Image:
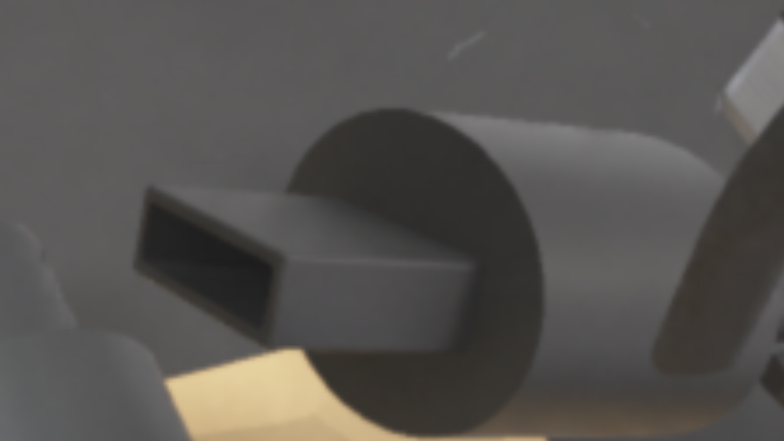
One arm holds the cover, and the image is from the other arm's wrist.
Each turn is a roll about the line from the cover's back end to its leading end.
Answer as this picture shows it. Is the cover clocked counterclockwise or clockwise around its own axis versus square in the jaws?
counterclockwise
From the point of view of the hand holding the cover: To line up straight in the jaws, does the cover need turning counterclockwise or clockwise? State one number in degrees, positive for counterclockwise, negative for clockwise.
+30
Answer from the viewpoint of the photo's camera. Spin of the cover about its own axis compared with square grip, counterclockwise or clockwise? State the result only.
counterclockwise
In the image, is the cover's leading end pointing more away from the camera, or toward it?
toward
